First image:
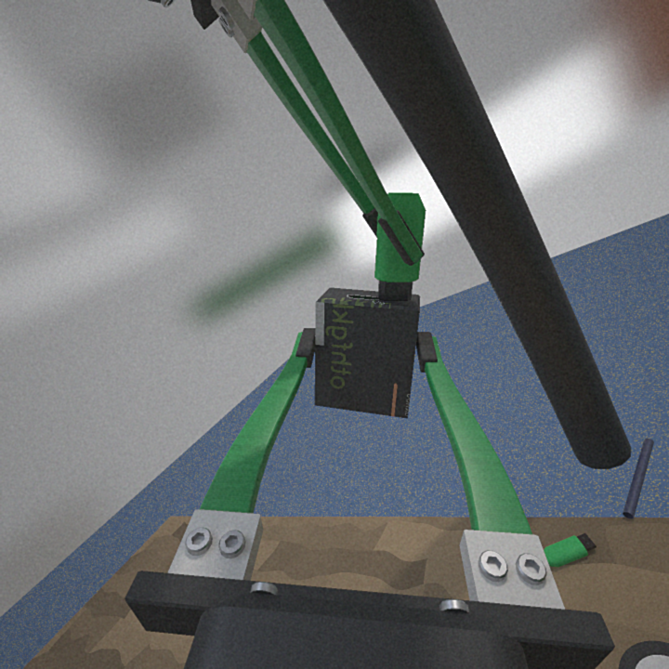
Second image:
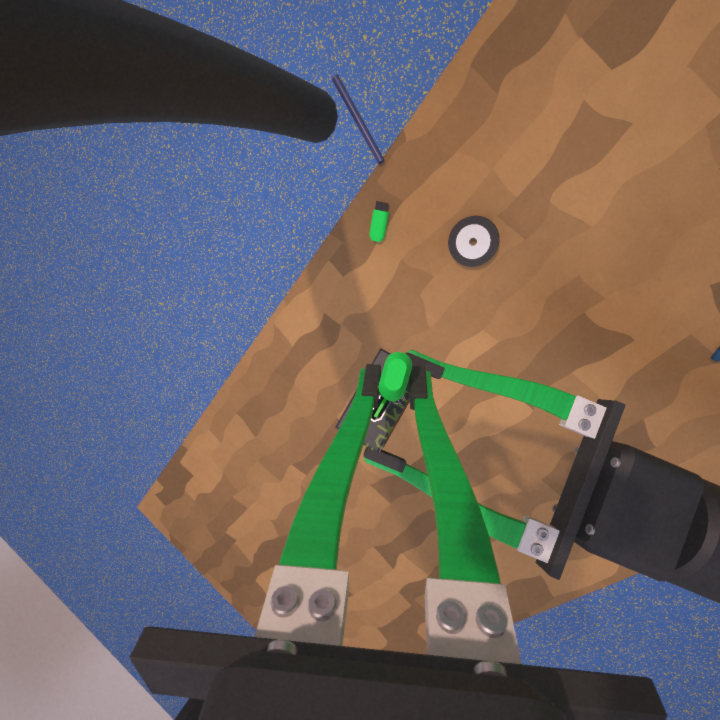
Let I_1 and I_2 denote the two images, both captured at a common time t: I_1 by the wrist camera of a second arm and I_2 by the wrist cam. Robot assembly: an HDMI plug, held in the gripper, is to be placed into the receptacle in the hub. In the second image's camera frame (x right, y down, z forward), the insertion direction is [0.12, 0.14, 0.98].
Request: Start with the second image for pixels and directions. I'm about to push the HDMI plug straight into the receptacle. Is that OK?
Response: Not yet. Swing the HDMI plug's tail end 2 degrees to the left, pivoting on its tip. Twist it 14 degrees clockwise, as seen from its tail end. Move the HDMI plug 7 mm to the left and 11 mm toward the bottom of the picture. Then slide it straight in.

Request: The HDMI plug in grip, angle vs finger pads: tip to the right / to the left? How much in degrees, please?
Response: 0 degrees

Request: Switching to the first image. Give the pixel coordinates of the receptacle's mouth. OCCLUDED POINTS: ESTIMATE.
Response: (364, 297)

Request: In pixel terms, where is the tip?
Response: (394, 299)

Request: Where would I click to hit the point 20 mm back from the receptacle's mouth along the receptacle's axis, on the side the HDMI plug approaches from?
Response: (367, 250)

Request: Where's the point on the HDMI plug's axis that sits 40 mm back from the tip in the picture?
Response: (403, 199)

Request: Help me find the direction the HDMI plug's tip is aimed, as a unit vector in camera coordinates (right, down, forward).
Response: [-0.02, 0.92, 0.40]

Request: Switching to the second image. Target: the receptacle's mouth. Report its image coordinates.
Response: (381, 406)

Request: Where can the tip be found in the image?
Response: (395, 381)

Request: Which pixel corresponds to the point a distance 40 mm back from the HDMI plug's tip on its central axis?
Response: (395, 375)

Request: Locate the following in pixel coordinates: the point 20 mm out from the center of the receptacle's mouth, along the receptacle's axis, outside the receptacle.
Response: (377, 404)

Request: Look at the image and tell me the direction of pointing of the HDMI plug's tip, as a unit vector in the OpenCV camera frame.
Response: [0.08, 0.12, 0.99]

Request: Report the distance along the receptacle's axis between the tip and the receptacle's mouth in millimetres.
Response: 0 mm

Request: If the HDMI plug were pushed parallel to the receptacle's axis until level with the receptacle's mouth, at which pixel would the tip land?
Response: (395, 381)

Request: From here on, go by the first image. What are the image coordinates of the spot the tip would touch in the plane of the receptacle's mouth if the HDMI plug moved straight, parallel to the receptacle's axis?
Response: (394, 300)
